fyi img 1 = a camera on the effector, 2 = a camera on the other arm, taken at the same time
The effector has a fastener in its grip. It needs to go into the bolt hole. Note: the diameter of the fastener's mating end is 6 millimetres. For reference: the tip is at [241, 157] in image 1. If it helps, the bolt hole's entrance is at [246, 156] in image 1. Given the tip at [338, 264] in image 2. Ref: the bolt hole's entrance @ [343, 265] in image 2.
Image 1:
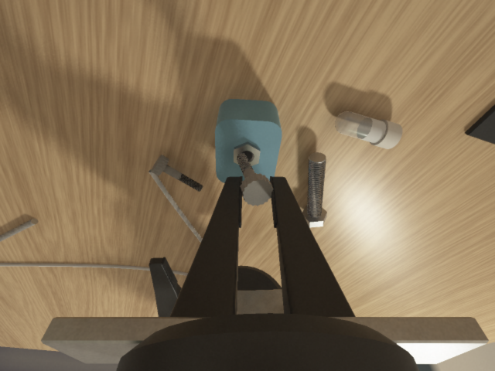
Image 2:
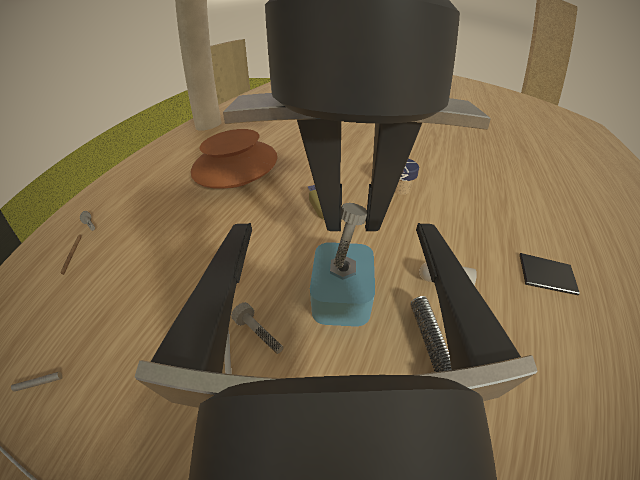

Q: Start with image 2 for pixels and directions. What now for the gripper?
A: Tilt the fastener's tail end 12 degrees to the left and 12 degrees nearer to the camera, pivoting on its tip. Shift the fastener 3.0 mm to the right. Then slide it straight in.
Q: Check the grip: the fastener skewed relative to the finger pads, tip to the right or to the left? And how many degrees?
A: Left, 13 degrees
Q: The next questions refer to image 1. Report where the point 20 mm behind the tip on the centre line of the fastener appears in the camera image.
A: [249, 174]
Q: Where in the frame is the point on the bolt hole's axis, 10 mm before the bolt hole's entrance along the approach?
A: [246, 167]
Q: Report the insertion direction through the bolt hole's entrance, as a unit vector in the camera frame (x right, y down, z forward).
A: [0.00, -0.69, 0.73]
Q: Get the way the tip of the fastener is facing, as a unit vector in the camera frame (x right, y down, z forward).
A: [-0.22, -0.52, 0.82]
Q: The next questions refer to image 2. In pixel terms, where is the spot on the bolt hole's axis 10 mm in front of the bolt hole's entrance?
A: [343, 254]
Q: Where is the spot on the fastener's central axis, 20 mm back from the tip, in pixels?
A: [346, 236]
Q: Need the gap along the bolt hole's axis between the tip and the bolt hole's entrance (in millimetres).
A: 0.9 mm
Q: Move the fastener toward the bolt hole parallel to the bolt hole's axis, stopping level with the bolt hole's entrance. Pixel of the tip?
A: [338, 265]
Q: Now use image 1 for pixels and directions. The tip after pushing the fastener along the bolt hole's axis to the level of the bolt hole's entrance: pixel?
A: [241, 156]
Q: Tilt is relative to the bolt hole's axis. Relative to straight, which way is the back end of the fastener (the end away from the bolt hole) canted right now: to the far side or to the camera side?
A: Camera side
